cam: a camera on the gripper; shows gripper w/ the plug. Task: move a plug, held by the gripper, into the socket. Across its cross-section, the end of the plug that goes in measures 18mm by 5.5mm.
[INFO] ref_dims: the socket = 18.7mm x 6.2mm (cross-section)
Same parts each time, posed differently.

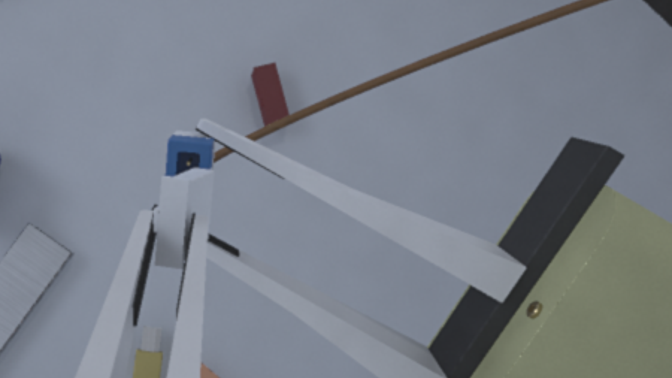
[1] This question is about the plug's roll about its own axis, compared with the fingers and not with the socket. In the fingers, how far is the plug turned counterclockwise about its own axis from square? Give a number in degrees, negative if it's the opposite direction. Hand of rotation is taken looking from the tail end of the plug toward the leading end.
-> 0

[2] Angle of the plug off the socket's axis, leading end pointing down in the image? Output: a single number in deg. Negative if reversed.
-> 3

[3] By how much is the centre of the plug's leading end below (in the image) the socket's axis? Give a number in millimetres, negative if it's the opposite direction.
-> 2.1
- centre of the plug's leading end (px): (200, 204)
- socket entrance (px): (186, 186)
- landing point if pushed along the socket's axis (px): (204, 194)

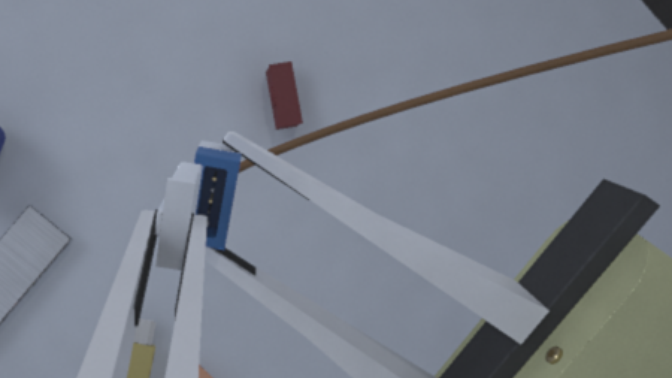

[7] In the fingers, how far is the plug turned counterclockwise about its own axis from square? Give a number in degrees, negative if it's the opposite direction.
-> -4

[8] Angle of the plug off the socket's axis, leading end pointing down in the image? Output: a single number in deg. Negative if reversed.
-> 0

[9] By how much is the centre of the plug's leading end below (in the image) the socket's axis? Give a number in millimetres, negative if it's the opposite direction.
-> -2.4
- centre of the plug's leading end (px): (186, 198)
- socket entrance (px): (210, 202)
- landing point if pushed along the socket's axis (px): (188, 193)
